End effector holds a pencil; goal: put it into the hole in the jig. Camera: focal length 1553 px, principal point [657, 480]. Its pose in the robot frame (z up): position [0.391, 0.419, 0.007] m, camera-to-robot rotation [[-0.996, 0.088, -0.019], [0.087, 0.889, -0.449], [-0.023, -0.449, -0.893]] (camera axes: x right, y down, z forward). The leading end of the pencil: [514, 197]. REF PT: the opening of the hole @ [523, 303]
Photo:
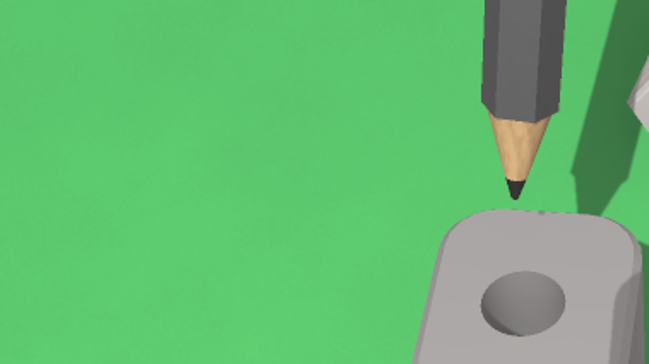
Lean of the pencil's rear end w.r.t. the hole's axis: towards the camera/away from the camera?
Away
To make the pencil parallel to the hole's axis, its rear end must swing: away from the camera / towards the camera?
Towards
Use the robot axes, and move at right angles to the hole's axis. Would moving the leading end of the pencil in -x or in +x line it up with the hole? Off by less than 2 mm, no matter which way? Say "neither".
neither
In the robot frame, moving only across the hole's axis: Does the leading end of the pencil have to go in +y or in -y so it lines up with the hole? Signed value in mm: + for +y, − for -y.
3.8
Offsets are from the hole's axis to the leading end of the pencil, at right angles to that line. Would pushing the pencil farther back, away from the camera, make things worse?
Yes
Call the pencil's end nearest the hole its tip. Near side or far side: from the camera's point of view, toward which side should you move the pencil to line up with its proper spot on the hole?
Near side
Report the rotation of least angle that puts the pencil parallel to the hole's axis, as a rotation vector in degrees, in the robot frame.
[-18, 8, 1]
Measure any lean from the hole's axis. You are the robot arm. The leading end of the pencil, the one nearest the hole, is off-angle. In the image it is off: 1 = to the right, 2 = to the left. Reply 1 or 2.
2
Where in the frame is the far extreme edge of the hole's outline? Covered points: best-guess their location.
[519, 271]
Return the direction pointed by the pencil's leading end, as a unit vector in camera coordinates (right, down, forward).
[-0.10, 0.79, 0.61]
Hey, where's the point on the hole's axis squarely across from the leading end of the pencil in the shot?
[512, 217]
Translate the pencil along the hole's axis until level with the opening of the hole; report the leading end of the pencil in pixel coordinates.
[525, 283]
